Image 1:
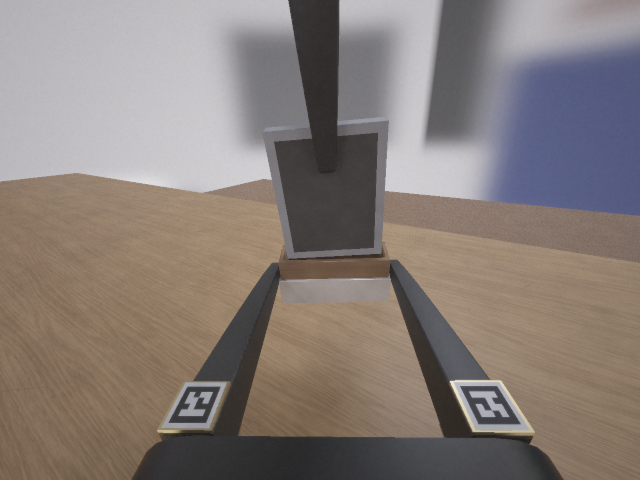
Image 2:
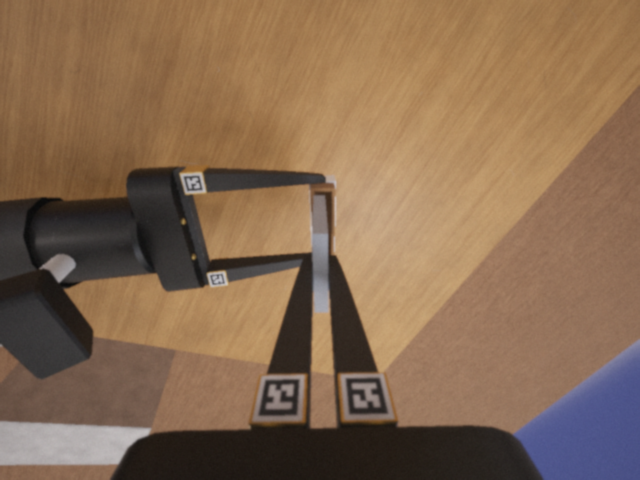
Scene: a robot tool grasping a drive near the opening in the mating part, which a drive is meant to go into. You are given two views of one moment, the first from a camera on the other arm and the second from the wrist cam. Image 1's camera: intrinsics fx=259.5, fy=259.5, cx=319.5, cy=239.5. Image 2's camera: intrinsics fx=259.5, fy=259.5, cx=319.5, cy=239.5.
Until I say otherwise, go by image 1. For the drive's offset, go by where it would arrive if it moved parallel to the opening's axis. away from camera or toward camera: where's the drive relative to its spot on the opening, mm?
toward camera, 3.2 mm

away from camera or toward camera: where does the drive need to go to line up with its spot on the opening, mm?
away from camera, 3.2 mm

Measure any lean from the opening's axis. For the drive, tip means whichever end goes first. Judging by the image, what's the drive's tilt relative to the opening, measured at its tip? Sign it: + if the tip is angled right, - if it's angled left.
2.0°

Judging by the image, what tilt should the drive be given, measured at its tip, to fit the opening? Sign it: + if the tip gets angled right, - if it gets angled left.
-2.0°
